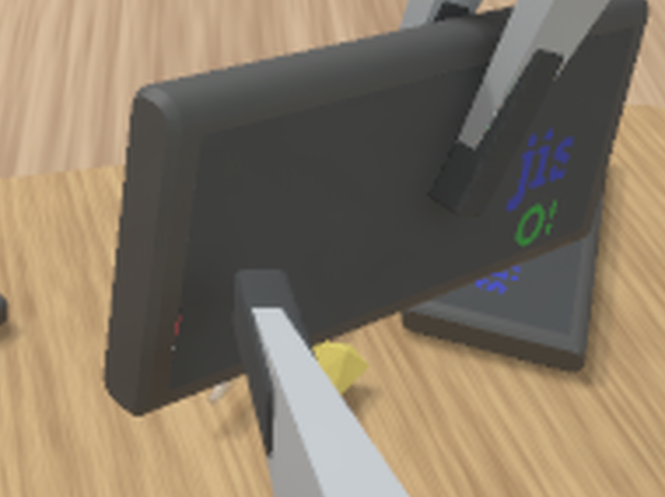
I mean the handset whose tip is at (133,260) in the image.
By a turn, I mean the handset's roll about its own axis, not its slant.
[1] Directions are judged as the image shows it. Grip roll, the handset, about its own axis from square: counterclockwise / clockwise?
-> Counterclockwise

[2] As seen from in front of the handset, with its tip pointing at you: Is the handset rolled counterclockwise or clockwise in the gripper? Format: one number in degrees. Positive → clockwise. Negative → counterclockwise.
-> -5

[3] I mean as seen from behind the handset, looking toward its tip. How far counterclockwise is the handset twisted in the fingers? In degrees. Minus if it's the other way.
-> -5
